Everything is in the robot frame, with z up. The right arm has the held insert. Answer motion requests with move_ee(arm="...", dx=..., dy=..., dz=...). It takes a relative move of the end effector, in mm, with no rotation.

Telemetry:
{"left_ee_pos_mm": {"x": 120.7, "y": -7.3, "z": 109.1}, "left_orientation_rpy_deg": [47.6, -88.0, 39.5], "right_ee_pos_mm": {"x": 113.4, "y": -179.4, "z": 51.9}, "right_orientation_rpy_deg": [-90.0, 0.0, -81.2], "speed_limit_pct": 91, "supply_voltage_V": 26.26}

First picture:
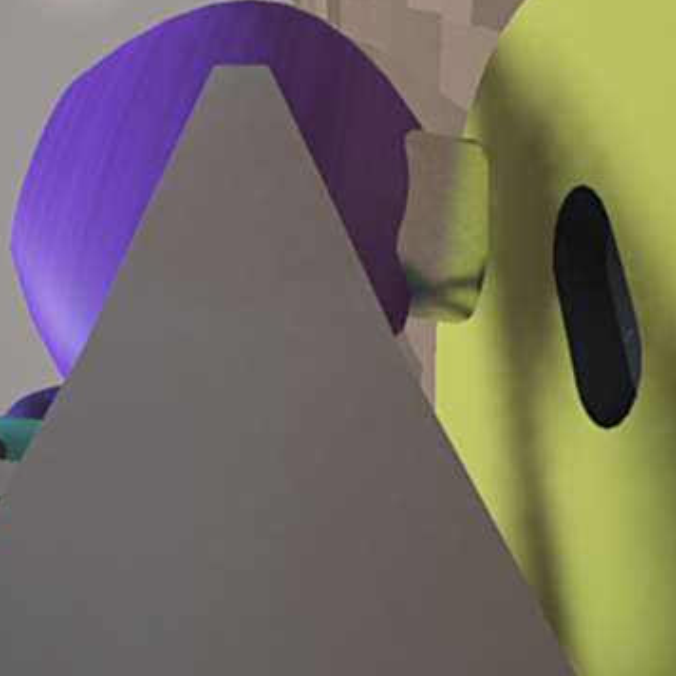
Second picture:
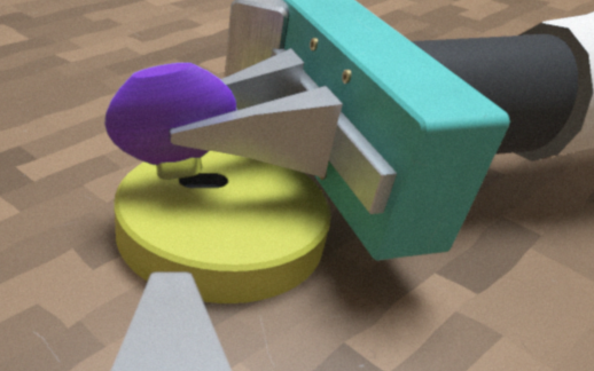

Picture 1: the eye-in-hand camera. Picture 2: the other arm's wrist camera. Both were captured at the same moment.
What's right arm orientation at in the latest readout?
[-90.0, 0.0, -81.2]
